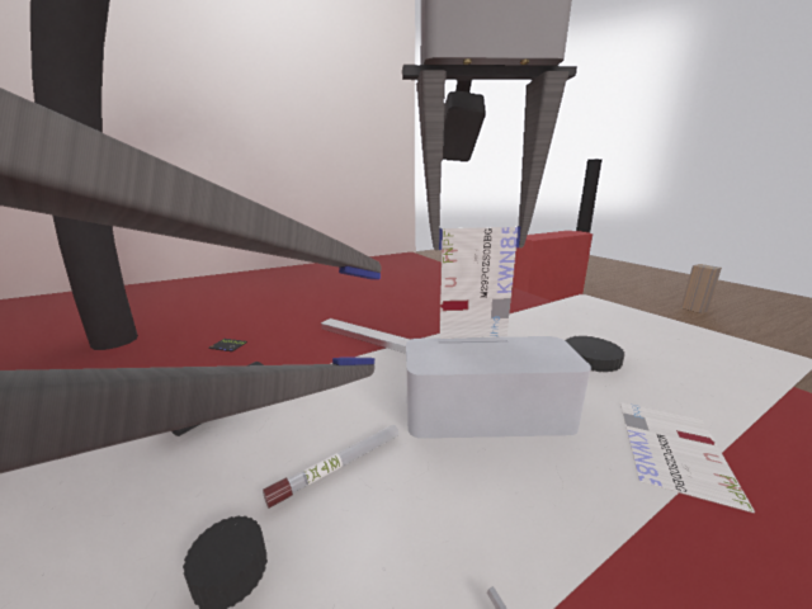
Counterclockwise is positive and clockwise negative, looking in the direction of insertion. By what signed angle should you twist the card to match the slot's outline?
-3.2°

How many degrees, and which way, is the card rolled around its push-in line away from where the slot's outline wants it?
3.2° counterclockwise.
